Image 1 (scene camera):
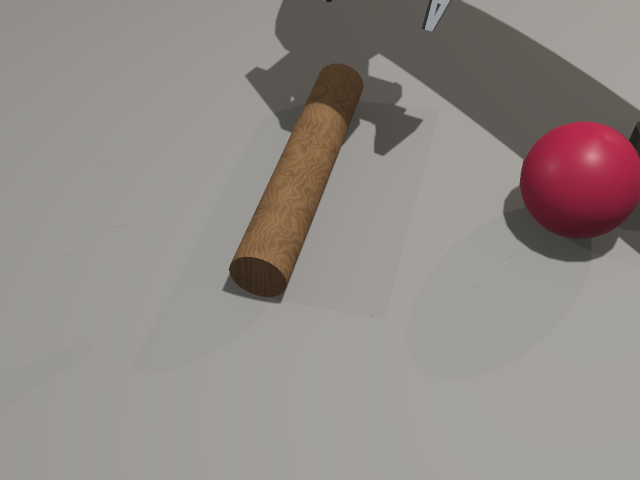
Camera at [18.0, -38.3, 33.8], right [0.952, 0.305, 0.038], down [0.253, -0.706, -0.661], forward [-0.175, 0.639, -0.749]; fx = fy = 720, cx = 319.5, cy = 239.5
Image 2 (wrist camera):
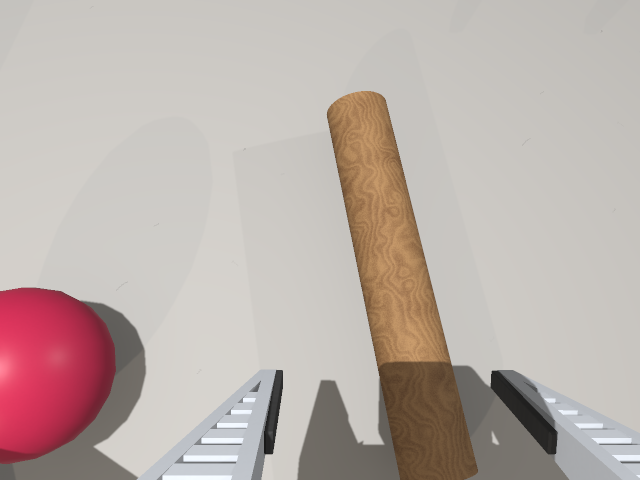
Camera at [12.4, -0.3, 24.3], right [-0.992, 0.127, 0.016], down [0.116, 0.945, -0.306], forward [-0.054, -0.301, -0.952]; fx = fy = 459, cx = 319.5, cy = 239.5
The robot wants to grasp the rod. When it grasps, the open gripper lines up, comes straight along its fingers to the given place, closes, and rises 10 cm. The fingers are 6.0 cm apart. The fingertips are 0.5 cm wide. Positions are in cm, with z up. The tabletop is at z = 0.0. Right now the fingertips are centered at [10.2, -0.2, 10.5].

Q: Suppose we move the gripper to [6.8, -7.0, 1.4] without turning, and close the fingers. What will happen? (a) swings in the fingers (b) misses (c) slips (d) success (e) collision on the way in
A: d

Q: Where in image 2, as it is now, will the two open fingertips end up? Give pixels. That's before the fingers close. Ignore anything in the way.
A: [344, 239] and [458, 240]

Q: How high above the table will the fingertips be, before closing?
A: 1.4 cm
